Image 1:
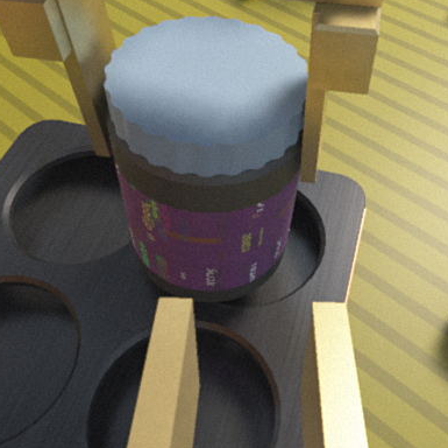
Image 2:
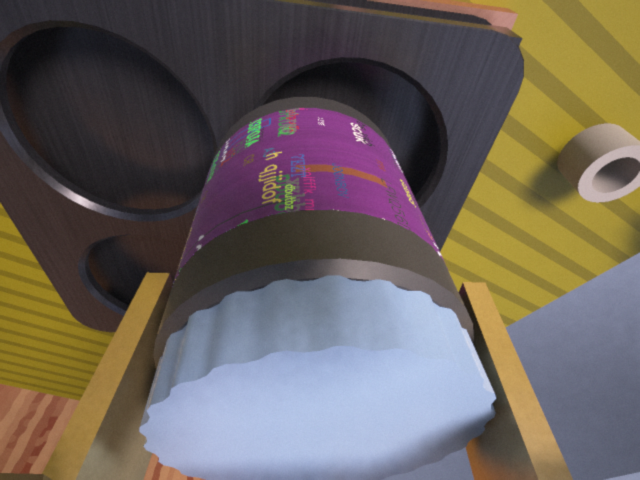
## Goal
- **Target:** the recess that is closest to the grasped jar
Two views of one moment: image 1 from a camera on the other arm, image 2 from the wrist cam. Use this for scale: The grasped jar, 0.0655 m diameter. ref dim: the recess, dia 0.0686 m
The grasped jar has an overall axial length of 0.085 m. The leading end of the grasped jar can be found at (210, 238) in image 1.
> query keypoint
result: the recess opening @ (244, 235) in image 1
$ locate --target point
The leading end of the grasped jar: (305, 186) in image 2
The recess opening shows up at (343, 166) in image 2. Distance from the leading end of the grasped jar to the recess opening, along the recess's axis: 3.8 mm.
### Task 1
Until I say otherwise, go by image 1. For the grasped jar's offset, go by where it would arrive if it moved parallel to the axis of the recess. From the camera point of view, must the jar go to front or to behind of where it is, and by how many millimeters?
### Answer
To behind, 1.9 mm
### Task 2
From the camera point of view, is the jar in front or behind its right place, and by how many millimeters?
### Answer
In front, 1.9 mm
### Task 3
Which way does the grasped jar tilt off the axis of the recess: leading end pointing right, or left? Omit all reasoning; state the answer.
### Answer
Left
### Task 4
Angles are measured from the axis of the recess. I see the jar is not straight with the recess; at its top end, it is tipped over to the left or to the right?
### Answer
It is tipped to the right.
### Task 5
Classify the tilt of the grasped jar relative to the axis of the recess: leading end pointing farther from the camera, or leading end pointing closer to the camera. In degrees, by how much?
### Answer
0 deg
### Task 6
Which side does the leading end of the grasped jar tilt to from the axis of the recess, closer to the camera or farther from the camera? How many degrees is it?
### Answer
0 deg
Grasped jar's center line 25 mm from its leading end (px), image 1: (210, 200)
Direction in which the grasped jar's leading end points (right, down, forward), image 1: [-0.07, 0.58, 0.81]
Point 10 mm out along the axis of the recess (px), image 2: (344, 182)
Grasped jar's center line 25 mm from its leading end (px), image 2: (308, 230)
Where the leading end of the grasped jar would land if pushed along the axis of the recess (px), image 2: (305, 180)
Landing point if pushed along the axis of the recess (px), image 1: (211, 243)
